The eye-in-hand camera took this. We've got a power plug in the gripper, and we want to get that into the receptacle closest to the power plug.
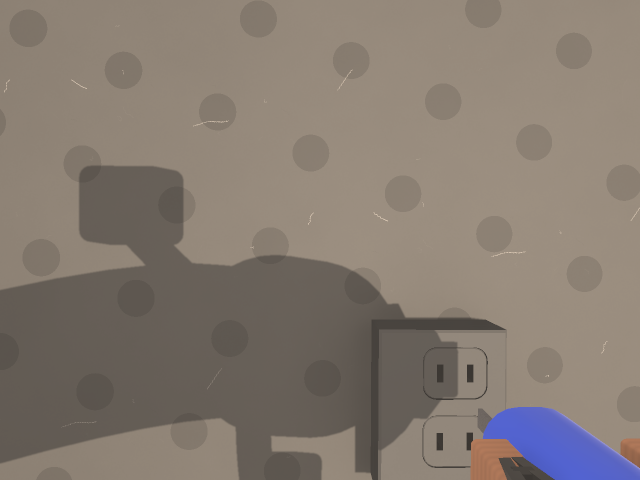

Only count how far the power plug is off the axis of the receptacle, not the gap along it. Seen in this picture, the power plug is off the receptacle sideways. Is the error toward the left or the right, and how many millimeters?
Toward the right, 2 mm
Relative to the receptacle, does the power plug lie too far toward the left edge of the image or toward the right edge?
It lies too far toward the right edge.
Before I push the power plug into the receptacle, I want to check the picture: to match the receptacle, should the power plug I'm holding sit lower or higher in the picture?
higher
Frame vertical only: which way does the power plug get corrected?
Toward the top
